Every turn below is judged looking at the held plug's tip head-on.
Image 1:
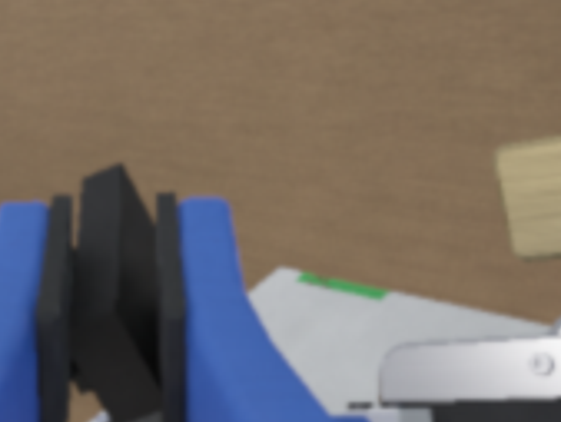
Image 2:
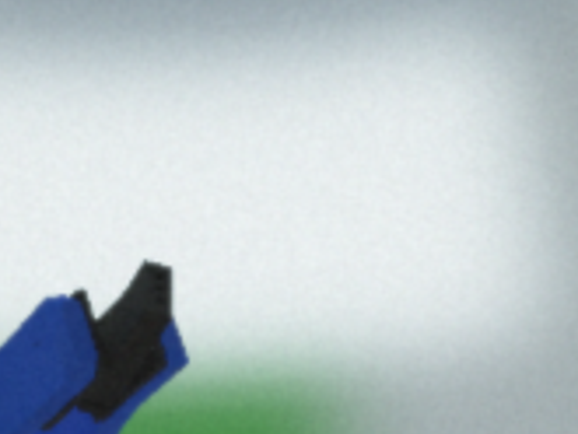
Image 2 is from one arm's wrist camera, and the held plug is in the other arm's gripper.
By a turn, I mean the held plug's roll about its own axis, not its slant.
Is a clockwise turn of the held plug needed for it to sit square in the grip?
No
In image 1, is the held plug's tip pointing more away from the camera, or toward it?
Away
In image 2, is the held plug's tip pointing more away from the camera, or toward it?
Toward
